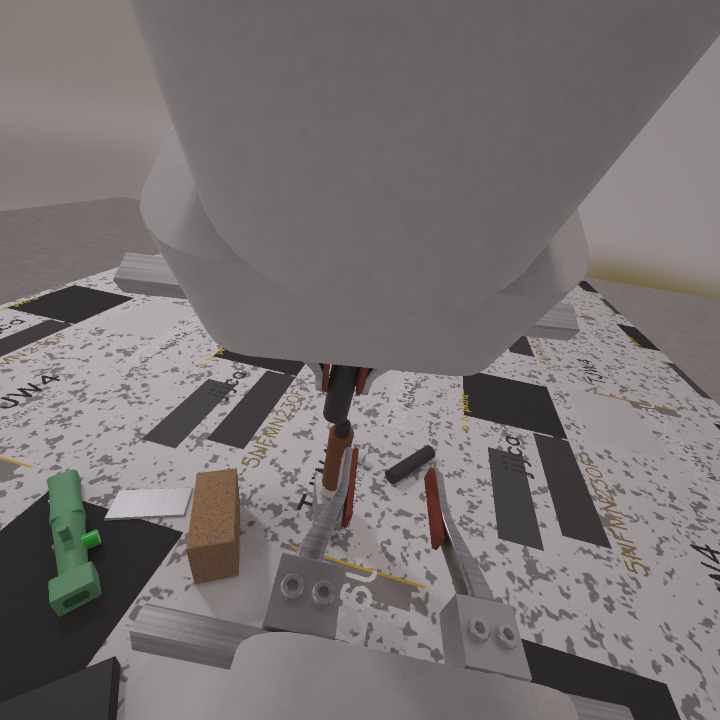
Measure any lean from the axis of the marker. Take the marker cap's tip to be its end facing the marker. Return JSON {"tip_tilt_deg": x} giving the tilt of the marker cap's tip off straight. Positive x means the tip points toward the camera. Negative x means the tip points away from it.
{"tip_tilt_deg": -4}
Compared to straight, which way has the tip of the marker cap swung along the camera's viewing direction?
Away from the camera
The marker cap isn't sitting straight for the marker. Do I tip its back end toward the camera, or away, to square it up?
Away
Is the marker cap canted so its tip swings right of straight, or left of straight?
Left
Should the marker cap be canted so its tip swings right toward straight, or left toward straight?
Right
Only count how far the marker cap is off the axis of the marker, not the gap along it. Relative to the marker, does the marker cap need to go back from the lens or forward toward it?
Back from the lens, 5 mm.
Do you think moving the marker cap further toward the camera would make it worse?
Yes
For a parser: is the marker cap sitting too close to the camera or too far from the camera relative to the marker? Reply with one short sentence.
It is too close to the camera.
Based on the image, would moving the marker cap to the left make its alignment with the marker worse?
Yes
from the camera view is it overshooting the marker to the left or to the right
to the left
